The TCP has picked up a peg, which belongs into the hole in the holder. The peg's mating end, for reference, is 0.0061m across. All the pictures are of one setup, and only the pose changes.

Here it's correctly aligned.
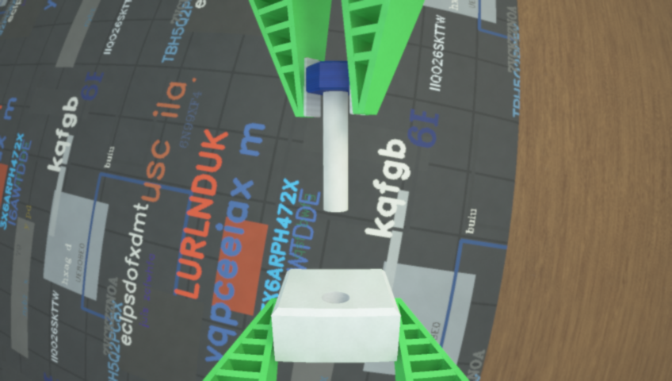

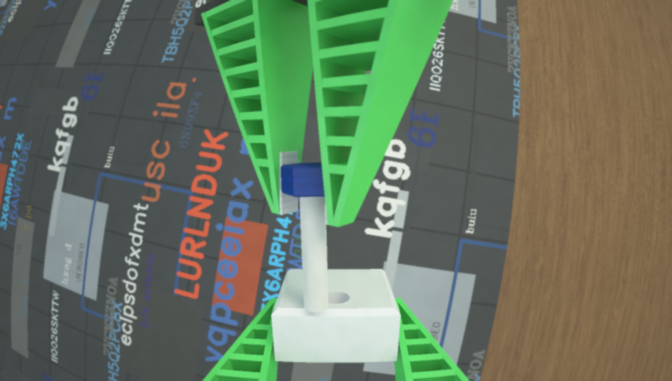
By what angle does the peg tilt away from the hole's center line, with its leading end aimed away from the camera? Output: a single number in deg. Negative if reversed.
-1

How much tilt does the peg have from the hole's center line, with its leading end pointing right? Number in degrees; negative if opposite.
1

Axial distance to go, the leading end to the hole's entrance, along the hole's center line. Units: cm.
0.0 cm

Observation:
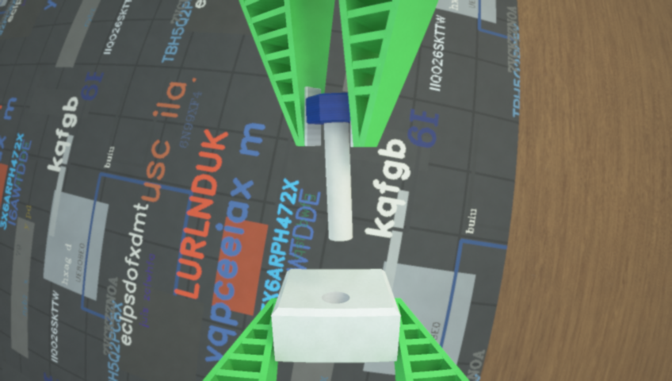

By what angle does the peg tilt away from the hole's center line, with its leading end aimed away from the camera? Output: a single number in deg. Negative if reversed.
0

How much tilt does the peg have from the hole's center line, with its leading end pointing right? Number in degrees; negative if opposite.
2

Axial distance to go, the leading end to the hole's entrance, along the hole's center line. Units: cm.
1.7 cm
